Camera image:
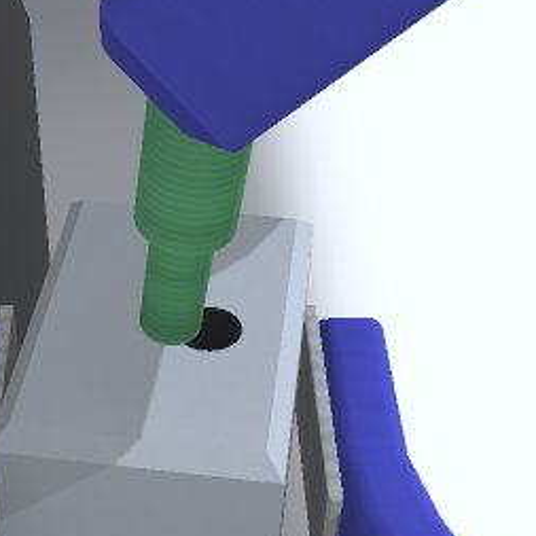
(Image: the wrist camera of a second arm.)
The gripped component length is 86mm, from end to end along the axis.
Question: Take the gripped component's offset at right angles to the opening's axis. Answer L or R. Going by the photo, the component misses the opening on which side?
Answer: L
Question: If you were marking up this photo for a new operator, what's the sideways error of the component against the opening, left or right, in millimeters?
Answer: Left, 3.1 mm
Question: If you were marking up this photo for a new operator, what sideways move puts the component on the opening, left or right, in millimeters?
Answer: Right, 3.1 mm
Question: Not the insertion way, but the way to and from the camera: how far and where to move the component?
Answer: 5.0 mm farther from the camera
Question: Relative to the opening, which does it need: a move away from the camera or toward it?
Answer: away
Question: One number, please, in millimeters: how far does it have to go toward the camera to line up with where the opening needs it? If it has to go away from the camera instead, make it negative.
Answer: -5.0 mm
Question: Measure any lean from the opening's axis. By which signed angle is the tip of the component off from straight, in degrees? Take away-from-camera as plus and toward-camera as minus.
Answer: +4.8°
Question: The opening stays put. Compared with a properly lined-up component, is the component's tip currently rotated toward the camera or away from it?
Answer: The tip is rotated 4.8° away from the camera.
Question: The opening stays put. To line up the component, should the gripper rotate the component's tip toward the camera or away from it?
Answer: Rotate the tip 4.8° toward the camera.
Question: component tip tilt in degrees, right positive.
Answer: -6.0
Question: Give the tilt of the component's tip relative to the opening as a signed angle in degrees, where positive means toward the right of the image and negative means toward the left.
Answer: -6.0°
